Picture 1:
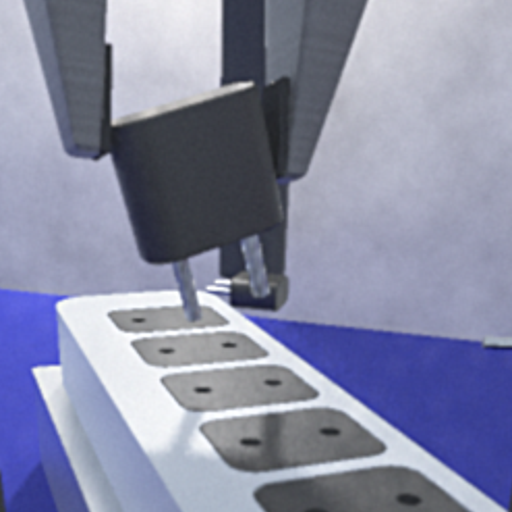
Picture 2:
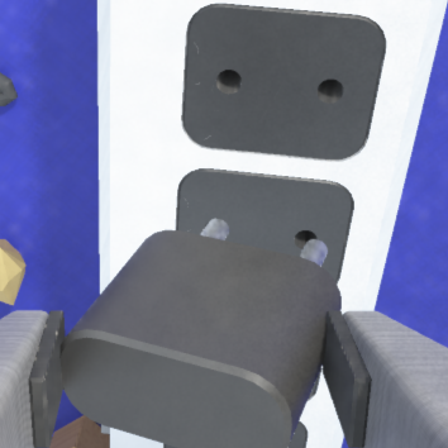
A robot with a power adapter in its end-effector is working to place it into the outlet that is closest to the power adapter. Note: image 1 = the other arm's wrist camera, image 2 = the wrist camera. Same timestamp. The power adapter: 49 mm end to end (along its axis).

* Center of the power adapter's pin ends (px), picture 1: [228, 307]
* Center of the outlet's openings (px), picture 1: [238, 386]
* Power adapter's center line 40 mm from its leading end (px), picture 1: [189, 144]
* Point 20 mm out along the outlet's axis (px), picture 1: [240, 308]
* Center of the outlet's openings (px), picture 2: [260, 235]
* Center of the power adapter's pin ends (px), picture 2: [267, 237]
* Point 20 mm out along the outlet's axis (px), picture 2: [255, 291]
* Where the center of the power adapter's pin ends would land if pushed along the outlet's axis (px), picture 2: [270, 191]
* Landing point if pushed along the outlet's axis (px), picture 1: [227, 372]
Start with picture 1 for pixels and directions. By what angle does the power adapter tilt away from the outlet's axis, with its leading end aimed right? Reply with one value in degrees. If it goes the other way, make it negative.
14
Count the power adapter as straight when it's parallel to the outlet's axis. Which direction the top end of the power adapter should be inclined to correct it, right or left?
It should be inclined to the right.
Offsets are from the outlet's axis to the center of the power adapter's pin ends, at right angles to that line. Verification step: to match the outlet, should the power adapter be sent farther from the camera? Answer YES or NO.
NO
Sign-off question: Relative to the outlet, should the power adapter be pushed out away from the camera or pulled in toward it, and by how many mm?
In toward the camera, 10 mm
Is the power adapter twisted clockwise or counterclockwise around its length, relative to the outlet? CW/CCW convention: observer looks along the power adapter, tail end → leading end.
Counterclockwise
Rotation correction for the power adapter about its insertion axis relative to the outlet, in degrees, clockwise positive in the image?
+2
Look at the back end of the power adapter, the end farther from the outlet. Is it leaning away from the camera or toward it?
Toward it
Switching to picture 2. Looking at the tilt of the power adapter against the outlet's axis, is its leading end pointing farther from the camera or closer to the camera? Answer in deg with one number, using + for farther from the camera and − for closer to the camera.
1
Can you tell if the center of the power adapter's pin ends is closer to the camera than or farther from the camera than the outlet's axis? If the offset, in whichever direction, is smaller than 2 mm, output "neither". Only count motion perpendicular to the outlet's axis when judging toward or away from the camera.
Closer
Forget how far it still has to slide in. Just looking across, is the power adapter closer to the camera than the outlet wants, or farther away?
closer
